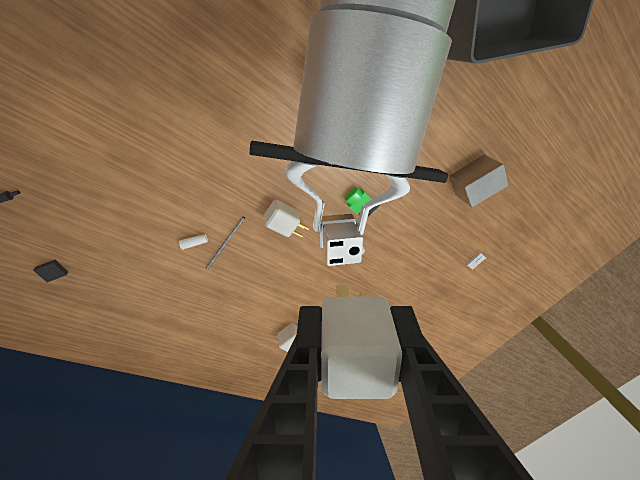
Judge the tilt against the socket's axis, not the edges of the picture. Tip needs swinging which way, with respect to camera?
Toward the camera.
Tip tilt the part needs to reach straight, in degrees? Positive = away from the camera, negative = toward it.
-9°
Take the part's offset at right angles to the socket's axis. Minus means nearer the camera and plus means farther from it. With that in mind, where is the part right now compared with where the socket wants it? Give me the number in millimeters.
+4.6 mm
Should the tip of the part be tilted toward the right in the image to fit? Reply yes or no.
no
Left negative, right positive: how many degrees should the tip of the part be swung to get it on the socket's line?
-7°
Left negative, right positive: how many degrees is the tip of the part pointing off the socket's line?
7°
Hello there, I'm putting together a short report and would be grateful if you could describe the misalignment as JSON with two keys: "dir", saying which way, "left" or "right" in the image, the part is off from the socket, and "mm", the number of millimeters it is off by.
{"dir": "left", "mm": 4.8}
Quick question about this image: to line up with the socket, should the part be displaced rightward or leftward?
It should be displaced rightward.
